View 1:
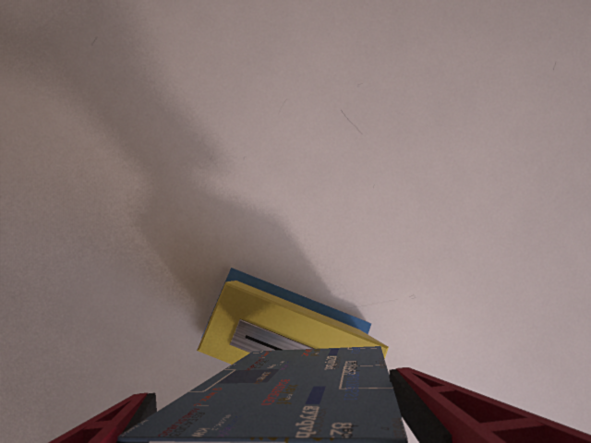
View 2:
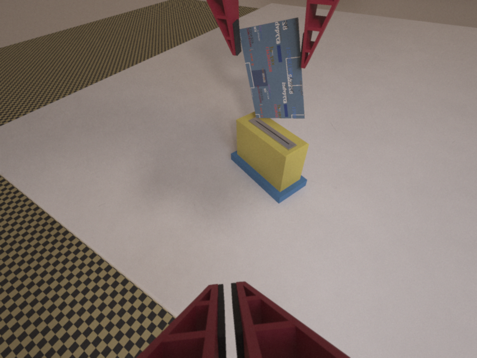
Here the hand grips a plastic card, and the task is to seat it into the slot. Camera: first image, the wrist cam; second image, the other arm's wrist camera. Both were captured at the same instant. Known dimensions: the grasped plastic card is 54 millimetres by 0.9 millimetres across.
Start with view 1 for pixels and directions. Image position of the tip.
(314, 349)

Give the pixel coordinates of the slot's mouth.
(300, 358)

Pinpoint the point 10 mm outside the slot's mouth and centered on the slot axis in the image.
(302, 363)

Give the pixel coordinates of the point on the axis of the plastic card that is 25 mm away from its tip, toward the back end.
(305, 363)

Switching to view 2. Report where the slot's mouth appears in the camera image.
(271, 131)

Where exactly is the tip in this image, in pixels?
(279, 118)

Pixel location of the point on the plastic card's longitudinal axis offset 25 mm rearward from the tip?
(276, 95)

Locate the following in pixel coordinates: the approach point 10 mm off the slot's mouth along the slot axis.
(272, 123)

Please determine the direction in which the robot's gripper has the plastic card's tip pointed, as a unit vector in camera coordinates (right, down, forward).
[0.23, 0.76, 0.60]

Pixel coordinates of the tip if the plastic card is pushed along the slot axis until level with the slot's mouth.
(277, 129)

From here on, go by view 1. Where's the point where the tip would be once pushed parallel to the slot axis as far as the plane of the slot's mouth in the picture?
(310, 343)

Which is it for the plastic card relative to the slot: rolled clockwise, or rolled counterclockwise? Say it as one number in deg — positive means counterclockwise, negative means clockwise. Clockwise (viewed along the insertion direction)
+26

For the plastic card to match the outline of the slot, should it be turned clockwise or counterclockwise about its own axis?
Clockwise

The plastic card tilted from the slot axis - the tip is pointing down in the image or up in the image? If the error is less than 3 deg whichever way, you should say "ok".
ok

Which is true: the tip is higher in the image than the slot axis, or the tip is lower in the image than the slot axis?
Higher

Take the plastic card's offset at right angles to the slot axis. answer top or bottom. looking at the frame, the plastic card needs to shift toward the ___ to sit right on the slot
bottom

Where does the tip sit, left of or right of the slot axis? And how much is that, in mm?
5 mm right

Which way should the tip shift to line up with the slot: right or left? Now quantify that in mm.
5 mm left

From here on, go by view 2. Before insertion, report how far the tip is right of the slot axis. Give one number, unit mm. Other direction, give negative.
+7
